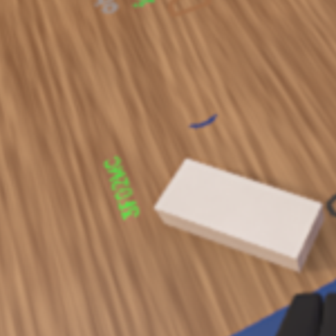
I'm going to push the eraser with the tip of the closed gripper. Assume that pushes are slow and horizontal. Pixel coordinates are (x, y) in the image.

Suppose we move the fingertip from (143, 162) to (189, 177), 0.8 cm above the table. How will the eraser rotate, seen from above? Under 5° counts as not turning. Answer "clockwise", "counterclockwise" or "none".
none
